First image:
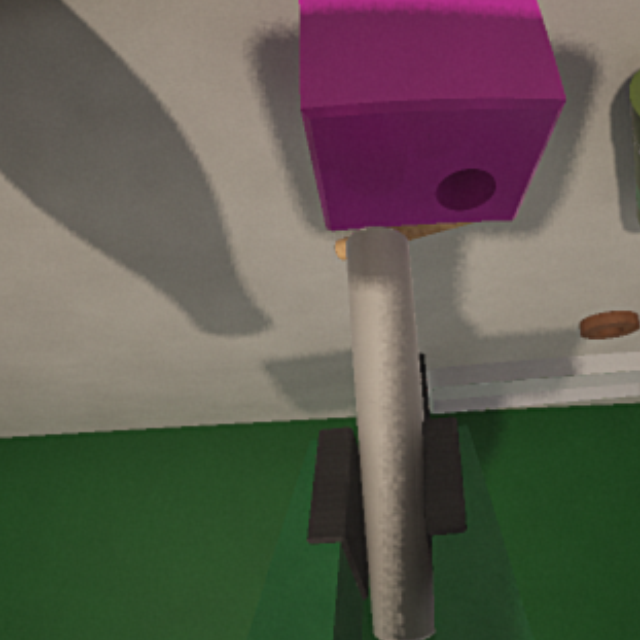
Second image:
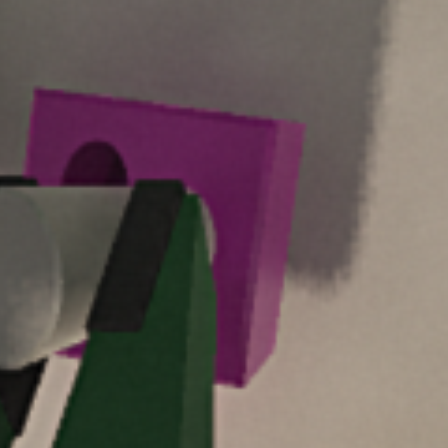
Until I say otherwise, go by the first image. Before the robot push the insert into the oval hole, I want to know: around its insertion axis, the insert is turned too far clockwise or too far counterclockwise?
Too far counterclockwise
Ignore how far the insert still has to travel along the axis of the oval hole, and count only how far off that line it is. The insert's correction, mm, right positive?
16.3 mm
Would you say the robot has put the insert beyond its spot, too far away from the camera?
No
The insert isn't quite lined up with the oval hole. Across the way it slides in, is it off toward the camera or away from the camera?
toward
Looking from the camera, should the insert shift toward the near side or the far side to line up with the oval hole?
Far side
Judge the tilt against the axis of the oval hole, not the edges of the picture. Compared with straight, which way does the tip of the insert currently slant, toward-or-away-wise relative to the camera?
Toward the camera
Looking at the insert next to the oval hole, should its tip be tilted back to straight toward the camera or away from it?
Its tip should be tilted back away from the camera.
